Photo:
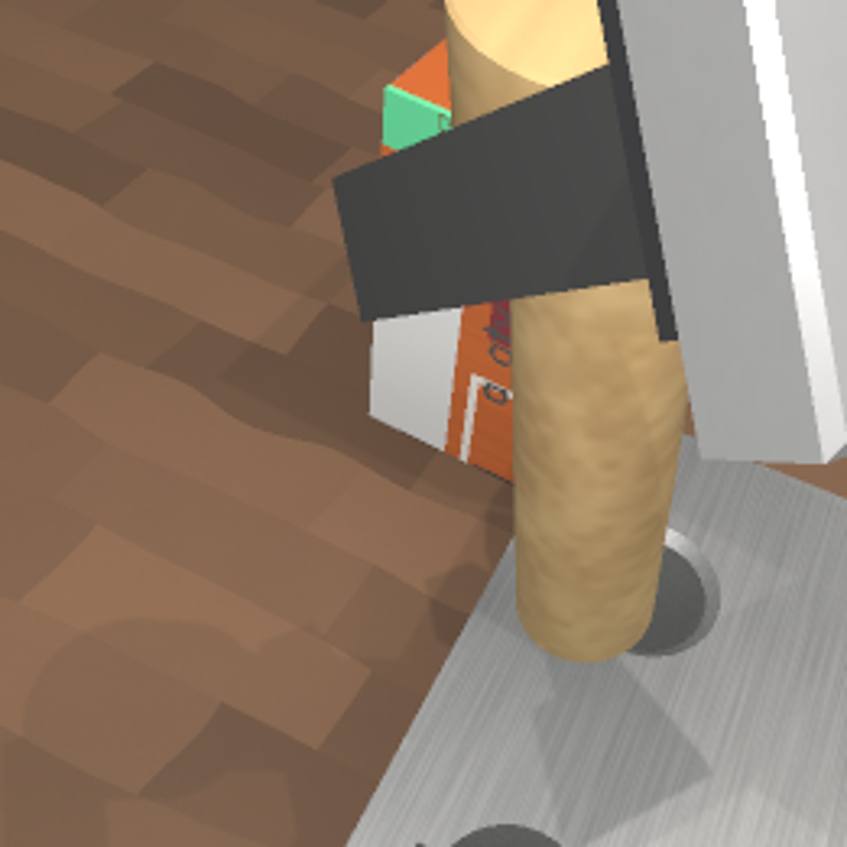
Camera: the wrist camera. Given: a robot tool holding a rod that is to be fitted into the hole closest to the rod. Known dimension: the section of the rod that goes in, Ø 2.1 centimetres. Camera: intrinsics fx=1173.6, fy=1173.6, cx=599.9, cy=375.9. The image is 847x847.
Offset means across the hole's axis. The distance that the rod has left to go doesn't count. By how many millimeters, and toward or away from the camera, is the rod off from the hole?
9 mm toward the camera.
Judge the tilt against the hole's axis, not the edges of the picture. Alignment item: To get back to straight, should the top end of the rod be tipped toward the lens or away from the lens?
The top end should be tipped 5° away from the lens.
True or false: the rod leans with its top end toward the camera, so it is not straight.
True
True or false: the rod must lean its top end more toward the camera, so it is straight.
False
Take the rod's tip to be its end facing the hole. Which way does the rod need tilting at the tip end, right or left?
Left
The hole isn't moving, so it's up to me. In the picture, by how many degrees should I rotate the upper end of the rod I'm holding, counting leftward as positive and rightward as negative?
-6°
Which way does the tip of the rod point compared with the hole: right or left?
Right
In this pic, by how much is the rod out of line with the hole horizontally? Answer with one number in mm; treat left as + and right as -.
+8 mm
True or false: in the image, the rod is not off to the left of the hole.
False
